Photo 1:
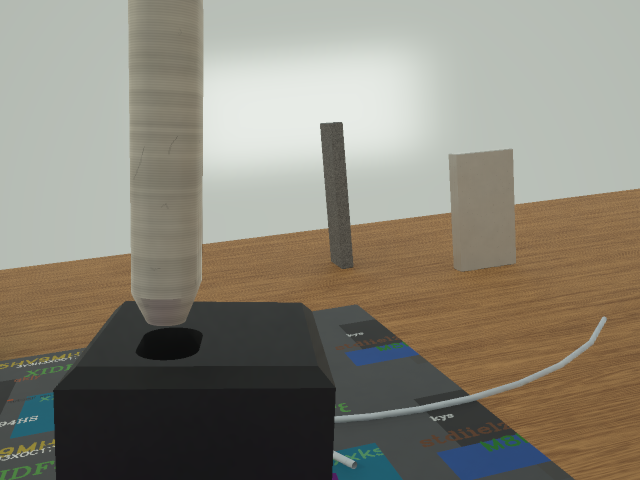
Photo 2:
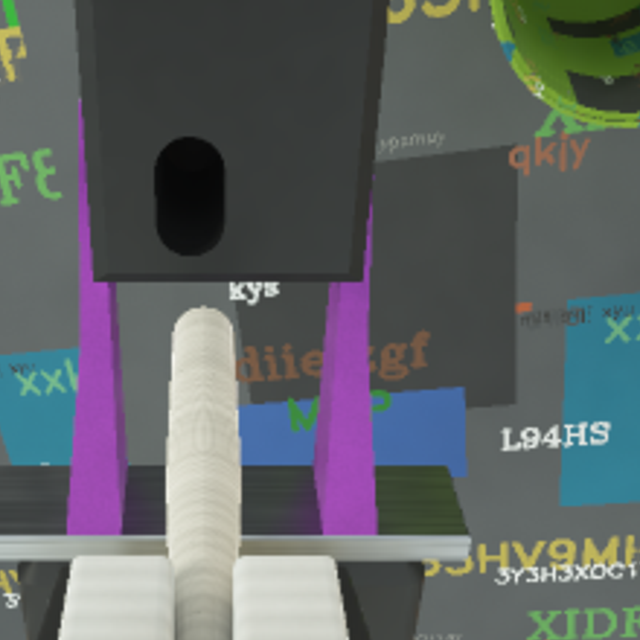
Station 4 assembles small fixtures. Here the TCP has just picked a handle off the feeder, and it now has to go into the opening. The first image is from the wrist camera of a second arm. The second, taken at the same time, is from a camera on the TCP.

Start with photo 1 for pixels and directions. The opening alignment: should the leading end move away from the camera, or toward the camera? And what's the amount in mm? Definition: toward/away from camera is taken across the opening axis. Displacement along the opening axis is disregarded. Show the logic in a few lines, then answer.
Photo 1: leading end at (168, 316), opening at (170, 342)
Photo 2: leading end at (203, 344), opening at (190, 198)
Let g be the gap along the axis, d the offset away from photo 1's camera, and s the offset to the right in photo 1
s ≈ -0.3 mm
In photo 1 it looks 3.3 mm out along the axis: 0.95 g + 0.31 d = 3.3
In photo 2 it looks 18.4 mm out along the axis: 0.33 g - 0.93 d - 0.15 s = 18.4
Solving: g = 8.9 mm, d = -16.6 mm
So: 16.6 mm away
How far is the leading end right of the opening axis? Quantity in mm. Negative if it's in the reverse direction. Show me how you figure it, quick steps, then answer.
Leading end at (168, 316), opening at (170, 342)
Gap along the axis ≈ 8.9 mm
Pushed straight in, it lands at (168, 383)
Its miss has a component of 2.1 px left
Scale that way ≈ 7.36 px/mm
Offset = 2.1 / 7.36 = 0.3 mm
So: -0.3
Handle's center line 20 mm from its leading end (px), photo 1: (168, 156)
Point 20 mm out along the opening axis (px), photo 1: (170, 211)
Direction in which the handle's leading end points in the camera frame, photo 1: [-0.04, 0.99, 0.16]
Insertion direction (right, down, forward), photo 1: [-0.04, 0.99, 0.16]
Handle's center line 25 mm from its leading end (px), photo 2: (203, 445)
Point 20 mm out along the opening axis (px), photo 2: (188, 259)
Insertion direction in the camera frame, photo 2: [0.00, -0.60, 0.80]
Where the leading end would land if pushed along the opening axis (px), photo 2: (203, 315)
